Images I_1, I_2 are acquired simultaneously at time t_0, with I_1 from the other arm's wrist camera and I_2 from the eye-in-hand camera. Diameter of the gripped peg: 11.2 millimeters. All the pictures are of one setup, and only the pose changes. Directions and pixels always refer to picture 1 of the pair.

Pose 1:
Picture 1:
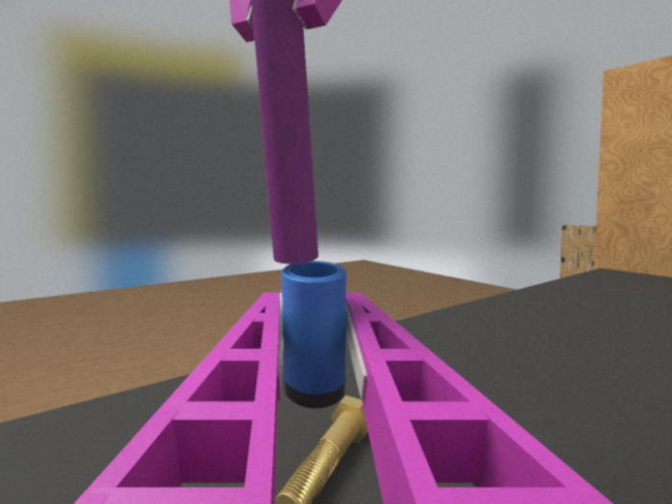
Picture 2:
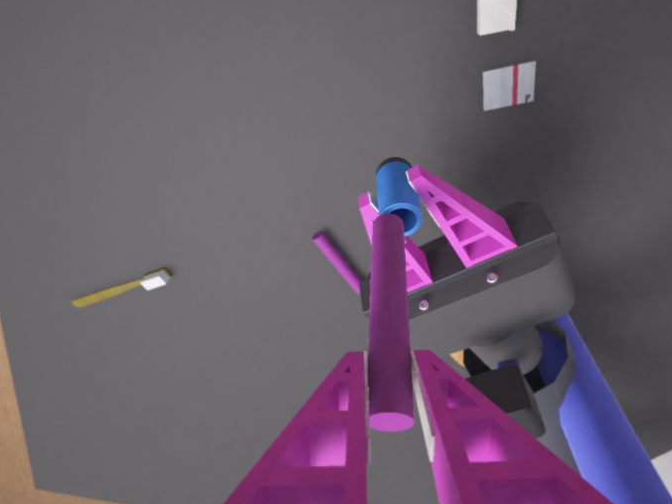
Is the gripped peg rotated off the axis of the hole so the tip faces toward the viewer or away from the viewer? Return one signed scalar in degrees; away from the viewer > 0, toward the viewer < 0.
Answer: -1
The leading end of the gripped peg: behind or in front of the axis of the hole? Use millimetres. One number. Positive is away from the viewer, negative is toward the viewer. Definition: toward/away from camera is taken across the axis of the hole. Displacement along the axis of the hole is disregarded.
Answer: 2
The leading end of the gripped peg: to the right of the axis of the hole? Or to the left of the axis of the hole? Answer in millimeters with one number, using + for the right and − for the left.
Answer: -4
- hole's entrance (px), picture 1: [313, 269]
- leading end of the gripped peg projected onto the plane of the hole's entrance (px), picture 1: [296, 266]

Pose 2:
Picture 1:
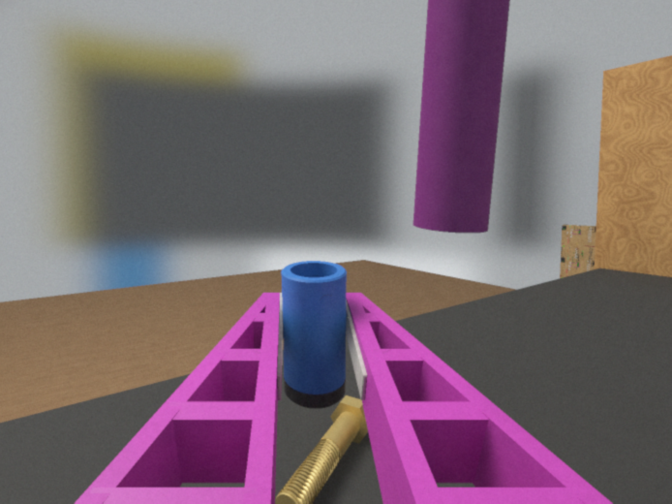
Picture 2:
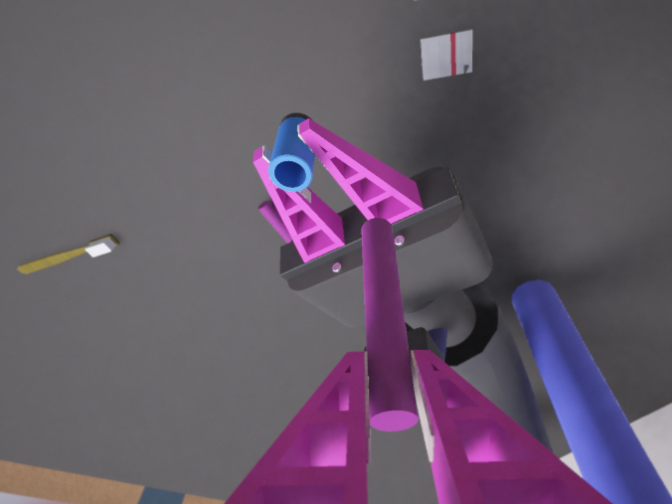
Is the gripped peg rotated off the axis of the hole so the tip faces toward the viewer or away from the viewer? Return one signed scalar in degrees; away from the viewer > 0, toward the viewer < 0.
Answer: -3
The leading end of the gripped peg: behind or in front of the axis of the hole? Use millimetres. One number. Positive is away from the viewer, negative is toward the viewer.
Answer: -22
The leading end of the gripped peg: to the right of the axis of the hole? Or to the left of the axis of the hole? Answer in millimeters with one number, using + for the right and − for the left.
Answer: 26
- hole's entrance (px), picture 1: [313, 269]
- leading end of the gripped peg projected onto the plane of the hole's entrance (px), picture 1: [443, 317]

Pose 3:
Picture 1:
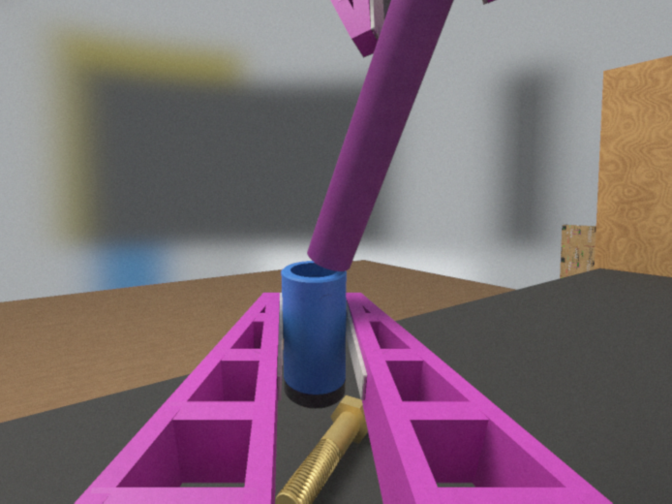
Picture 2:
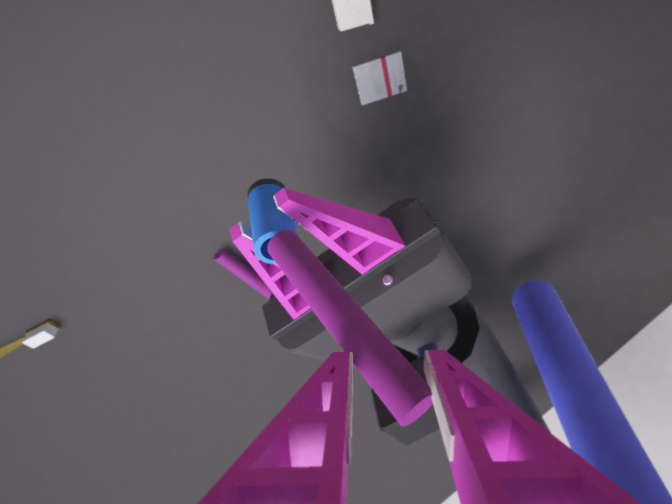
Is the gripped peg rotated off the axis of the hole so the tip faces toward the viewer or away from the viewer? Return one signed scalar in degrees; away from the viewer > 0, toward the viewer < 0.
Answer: 9
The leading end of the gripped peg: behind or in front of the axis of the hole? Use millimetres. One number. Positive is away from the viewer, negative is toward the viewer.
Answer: 2
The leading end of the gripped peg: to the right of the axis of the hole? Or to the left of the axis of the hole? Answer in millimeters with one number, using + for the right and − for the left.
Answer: 4
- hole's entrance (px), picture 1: [313, 269]
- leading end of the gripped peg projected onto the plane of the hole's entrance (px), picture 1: [328, 266]

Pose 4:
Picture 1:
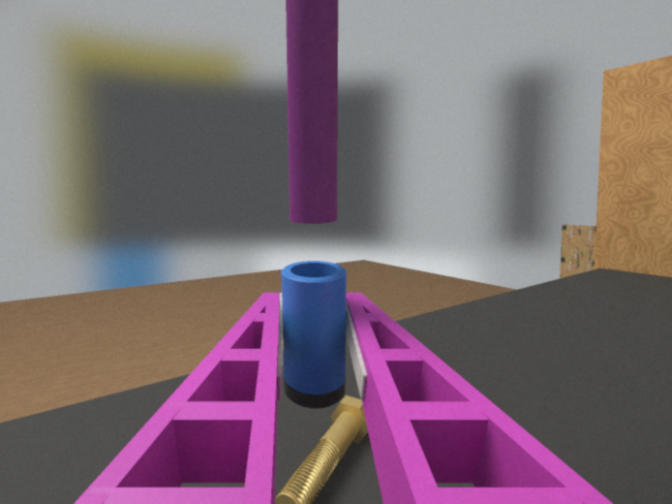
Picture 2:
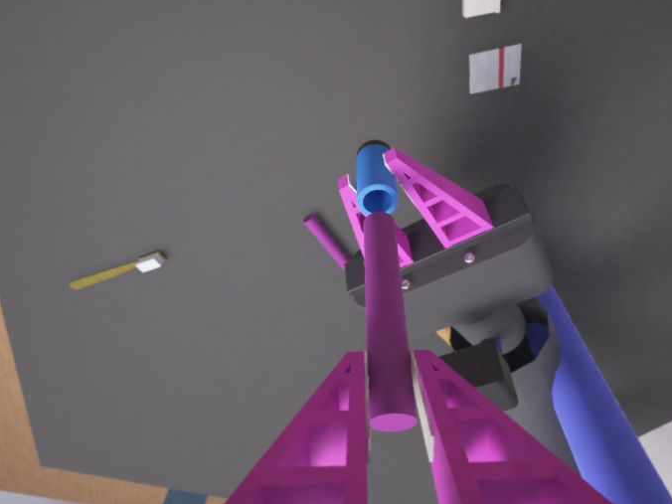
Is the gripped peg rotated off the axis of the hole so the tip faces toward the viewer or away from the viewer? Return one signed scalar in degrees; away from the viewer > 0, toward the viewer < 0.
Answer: 0
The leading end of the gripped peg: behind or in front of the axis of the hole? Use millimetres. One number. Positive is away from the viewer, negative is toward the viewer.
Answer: 0
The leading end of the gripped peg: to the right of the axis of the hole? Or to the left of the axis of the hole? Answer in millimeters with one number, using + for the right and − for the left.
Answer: 0
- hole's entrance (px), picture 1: [313, 269]
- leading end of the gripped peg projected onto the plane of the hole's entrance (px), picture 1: [313, 269]

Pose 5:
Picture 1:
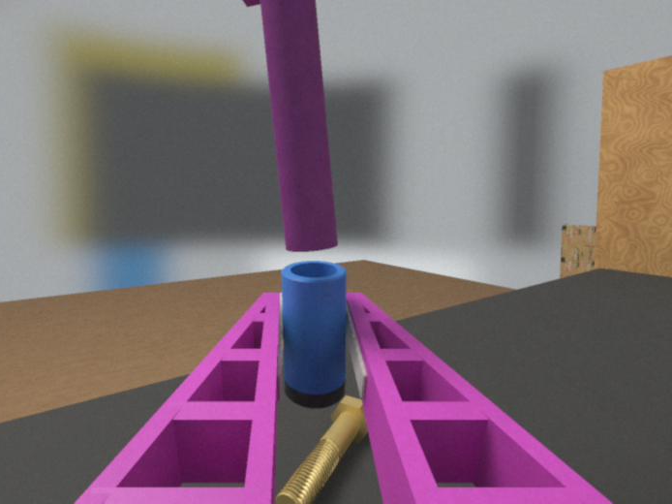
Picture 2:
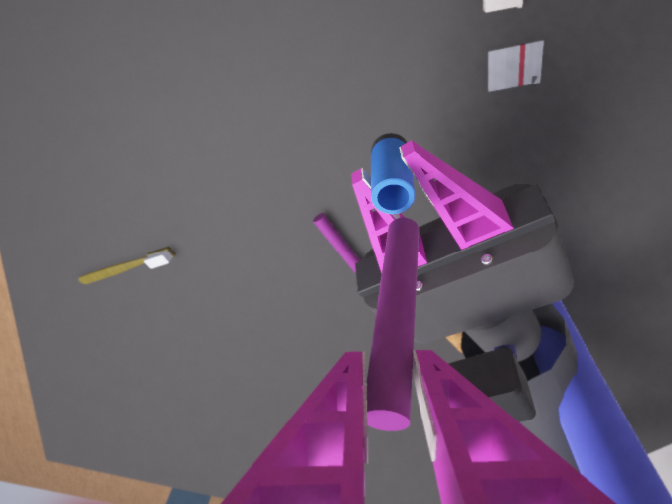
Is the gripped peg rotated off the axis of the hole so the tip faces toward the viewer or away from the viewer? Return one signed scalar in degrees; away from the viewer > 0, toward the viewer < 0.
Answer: -5
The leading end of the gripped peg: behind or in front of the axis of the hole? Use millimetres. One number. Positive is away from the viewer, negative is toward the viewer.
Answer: -9
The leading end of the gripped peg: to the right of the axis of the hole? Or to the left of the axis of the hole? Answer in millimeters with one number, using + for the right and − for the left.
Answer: 0
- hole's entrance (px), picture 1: [313, 269]
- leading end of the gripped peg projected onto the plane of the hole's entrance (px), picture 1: [312, 282]
